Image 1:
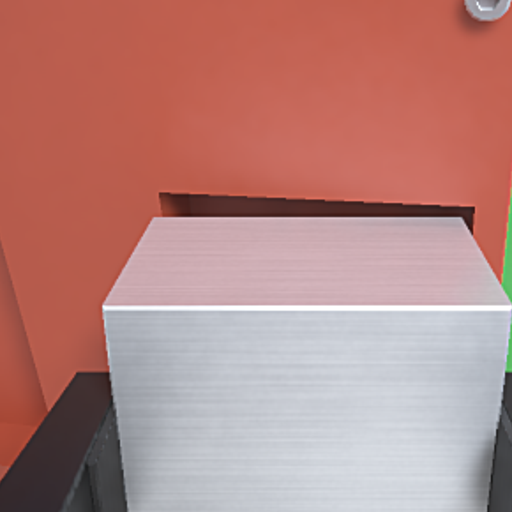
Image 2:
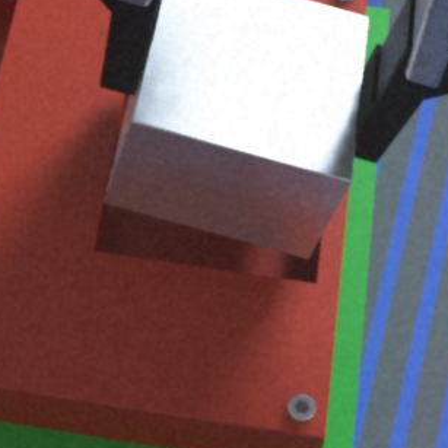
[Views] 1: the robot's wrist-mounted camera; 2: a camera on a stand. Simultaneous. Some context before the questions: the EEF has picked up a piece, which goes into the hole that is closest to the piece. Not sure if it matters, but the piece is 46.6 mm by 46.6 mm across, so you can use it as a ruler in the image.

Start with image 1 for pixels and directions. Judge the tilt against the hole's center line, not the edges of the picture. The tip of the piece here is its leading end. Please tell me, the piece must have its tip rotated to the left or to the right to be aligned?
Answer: To the right.
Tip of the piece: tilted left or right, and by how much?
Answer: Left by 9°
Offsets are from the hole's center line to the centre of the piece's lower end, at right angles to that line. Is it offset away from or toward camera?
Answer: Toward
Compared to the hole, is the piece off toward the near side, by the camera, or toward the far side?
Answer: Toward the near side, 1 mm.
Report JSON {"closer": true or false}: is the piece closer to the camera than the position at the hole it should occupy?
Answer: {"closer": true}
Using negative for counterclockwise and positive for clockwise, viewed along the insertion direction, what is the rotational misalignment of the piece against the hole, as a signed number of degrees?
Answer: +2°
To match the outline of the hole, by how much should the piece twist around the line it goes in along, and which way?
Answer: Anticlockwise, 2°.
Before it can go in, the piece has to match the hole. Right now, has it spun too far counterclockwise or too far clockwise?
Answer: clockwise
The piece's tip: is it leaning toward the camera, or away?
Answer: away
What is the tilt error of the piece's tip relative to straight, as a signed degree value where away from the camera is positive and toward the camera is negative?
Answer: +10°
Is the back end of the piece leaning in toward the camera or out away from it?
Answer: toward
